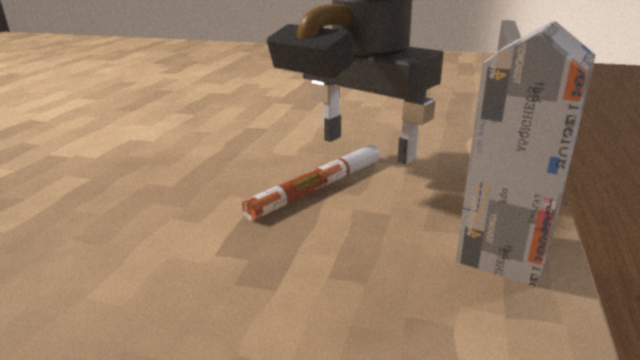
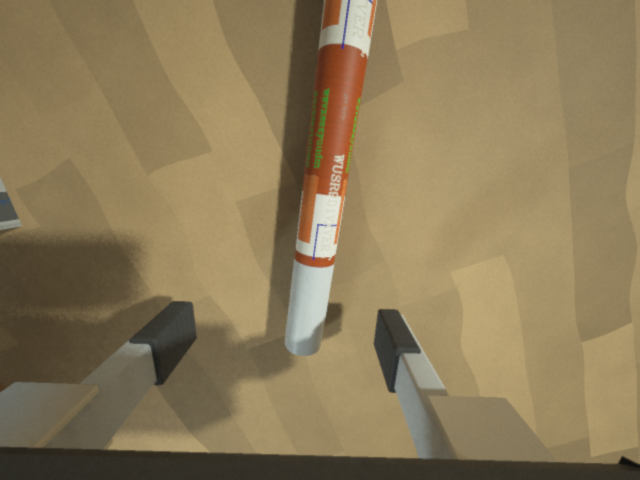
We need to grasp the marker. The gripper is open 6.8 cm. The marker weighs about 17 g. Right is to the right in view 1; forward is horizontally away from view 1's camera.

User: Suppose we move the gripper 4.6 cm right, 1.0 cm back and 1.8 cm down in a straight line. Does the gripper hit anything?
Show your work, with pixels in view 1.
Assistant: Path of the gripper's tip: [367, 148] to [422, 172]
Height above the table: 2.0 cm to 0.2 cm
After 2.4 cm, a finger hits the marker at [356, 152].
Answer: Yes.
